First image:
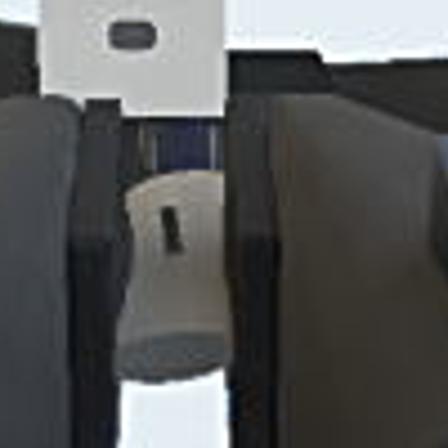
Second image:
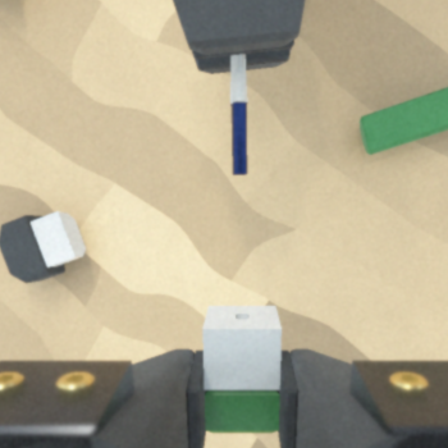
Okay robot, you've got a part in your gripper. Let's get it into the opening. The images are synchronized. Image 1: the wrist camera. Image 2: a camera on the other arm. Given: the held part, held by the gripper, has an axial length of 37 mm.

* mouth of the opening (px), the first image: (132, 35)
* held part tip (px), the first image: (185, 135)
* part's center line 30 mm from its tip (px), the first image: (175, 300)
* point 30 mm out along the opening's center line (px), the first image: (123, 135)
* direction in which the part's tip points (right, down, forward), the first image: [0.02, -0.26, 0.97]
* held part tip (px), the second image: (239, 174)
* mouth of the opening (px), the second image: (242, 316)
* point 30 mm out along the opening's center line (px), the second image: (242, 169)
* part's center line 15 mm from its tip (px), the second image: (238, 86)
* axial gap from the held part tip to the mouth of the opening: 28.9 mm
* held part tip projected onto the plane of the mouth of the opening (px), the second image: (240, 322)
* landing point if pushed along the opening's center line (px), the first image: (182, 40)

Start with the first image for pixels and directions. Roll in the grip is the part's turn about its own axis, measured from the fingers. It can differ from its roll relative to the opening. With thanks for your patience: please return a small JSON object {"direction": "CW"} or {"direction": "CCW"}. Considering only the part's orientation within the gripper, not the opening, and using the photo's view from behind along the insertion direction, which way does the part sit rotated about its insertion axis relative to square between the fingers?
{"direction": "CCW"}

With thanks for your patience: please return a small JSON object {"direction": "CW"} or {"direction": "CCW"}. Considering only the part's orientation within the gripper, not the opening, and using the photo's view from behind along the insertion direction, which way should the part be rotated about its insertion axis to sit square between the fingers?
{"direction": "CW"}

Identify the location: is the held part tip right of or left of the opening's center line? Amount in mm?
right, 4.6 mm

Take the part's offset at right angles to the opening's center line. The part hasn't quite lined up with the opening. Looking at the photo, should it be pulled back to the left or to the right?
It should be pulled back to the left.

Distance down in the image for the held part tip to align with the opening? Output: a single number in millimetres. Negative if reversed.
-0.4

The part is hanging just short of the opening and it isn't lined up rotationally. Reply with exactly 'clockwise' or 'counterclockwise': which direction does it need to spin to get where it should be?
clockwise

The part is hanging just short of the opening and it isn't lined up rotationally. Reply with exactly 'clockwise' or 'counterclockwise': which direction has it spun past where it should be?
counterclockwise

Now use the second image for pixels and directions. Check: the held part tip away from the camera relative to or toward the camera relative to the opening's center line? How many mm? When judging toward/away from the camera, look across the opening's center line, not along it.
toward, 4.6 mm

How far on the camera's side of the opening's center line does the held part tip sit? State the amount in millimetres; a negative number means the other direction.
4.6
